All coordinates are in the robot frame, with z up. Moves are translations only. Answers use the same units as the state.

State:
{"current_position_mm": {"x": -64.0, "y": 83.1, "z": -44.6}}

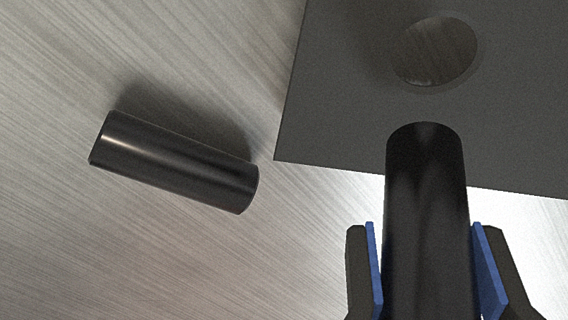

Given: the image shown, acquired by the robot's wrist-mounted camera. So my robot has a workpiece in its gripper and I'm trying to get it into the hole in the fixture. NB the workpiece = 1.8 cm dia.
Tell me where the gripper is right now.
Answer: {"x": -64.0, "y": 83.1, "z": -44.6}

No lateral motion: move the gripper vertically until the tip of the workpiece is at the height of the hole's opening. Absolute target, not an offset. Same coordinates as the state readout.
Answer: {"x": -64.0, "y": 83.1, "z": -55.6}

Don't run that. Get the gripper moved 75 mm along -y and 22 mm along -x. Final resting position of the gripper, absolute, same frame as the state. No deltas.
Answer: {"x": -86.0, "y": 8.1, "z": -44.6}
